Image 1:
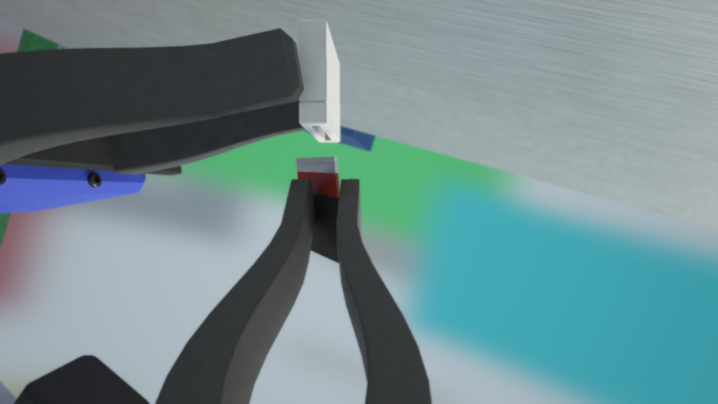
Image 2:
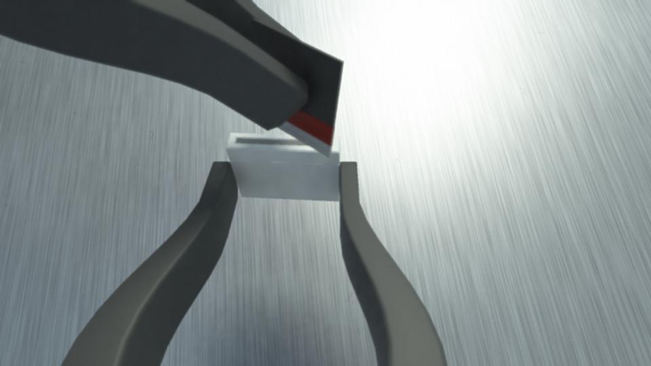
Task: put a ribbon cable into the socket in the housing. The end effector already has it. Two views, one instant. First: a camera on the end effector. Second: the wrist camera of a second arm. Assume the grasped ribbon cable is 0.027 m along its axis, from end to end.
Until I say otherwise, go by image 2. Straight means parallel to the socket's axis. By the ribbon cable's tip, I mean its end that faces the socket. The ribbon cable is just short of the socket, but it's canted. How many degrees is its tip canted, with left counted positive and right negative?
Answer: +7.2°

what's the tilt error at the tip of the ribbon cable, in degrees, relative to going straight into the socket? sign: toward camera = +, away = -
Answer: +1.6°

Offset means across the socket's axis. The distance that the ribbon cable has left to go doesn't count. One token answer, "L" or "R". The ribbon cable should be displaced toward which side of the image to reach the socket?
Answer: L

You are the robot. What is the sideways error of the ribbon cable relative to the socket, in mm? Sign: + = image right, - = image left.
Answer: +2 mm

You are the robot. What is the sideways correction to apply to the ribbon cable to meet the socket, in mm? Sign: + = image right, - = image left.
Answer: -2 mm

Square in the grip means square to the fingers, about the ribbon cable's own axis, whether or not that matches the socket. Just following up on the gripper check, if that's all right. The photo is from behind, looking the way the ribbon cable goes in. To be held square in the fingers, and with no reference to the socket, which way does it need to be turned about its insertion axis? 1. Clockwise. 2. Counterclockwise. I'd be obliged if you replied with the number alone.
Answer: 2

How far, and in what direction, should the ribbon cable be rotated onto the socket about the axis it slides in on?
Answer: 31.7 degrees counterclockwise

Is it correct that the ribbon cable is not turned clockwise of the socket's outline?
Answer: No

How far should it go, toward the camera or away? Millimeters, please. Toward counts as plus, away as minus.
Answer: -3 mm

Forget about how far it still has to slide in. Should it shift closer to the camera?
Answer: No
